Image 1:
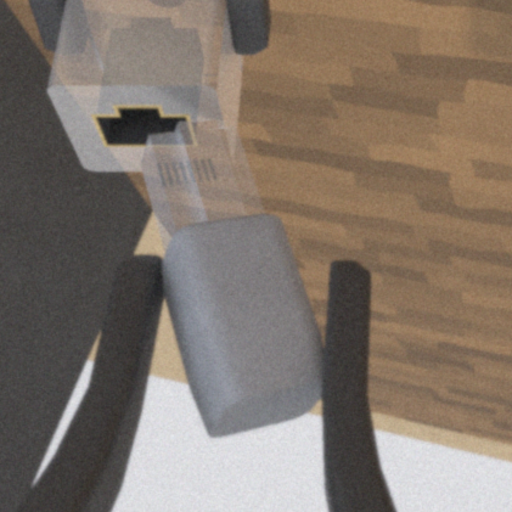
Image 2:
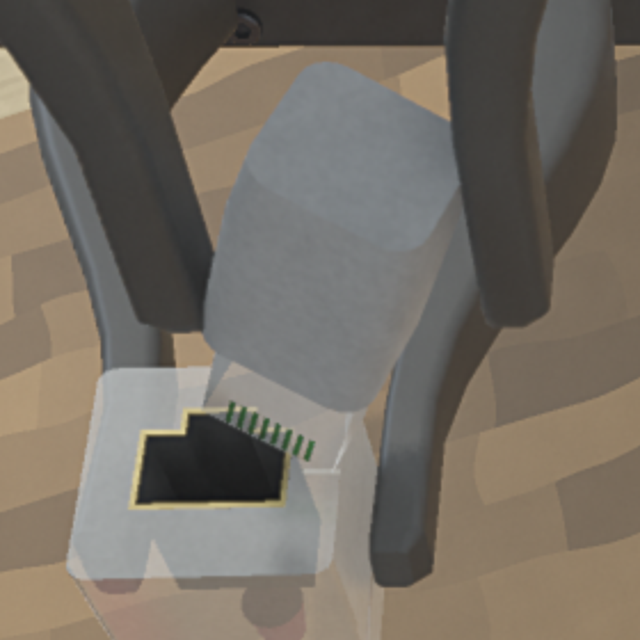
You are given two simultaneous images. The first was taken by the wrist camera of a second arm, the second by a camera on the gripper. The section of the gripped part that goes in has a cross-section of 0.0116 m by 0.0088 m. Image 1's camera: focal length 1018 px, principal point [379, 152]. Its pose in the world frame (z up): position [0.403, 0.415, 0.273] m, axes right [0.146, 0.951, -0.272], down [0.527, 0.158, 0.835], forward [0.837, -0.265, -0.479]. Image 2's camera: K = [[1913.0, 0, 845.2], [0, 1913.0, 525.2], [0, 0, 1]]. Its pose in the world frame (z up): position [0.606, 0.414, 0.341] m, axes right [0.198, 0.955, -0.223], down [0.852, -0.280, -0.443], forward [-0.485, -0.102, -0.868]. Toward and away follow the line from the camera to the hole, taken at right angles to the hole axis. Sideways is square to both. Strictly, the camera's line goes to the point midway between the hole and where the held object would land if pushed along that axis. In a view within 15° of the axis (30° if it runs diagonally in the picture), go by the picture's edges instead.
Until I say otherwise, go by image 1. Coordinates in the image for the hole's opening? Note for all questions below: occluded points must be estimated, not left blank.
[145, 131]
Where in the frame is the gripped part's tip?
[187, 144]
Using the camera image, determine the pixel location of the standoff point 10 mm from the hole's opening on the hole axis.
[136, 195]
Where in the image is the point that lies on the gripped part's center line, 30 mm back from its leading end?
[252, 354]
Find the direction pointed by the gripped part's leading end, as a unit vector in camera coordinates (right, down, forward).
[-0.34, -0.82, 0.45]
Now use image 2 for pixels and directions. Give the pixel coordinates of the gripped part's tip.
[284, 414]
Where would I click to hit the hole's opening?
[212, 468]
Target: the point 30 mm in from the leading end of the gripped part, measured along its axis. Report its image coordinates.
[345, 212]
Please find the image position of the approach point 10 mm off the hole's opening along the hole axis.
[182, 402]
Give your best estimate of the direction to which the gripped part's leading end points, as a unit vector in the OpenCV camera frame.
[-0.39, 0.43, 0.82]
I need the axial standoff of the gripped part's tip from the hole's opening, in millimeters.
3.9 mm
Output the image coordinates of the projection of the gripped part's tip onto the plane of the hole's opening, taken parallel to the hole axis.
[293, 439]
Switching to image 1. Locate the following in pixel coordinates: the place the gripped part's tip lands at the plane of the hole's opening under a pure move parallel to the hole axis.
[190, 119]
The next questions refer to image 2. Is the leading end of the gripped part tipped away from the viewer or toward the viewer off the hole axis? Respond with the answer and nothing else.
Away
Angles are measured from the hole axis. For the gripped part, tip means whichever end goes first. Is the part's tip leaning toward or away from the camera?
It's leaning away from the camera.
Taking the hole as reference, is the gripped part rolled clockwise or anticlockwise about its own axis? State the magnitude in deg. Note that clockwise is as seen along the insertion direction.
Clockwise, 21°
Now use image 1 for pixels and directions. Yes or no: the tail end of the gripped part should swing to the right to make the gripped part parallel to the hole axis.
No
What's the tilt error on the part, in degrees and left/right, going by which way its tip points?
20° left
